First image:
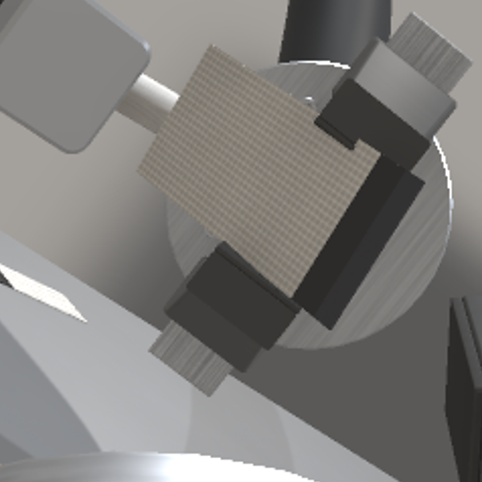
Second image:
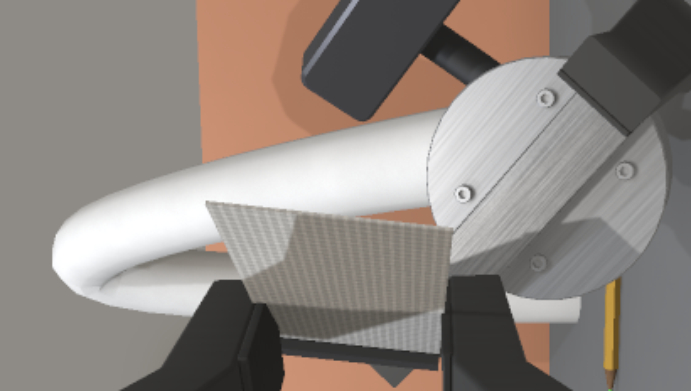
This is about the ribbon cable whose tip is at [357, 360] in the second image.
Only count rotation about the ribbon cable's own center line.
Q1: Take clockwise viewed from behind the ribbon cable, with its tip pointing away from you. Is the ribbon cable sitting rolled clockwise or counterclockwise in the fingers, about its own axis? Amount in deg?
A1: 7° clockwise

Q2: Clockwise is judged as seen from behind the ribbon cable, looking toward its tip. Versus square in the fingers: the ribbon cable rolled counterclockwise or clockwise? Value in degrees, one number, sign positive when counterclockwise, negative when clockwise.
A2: -7

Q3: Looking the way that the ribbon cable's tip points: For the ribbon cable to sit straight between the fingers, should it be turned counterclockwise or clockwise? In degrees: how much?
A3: 7° counterclockwise

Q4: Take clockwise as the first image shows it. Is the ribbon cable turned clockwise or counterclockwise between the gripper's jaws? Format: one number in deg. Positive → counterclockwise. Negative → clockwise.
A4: +7
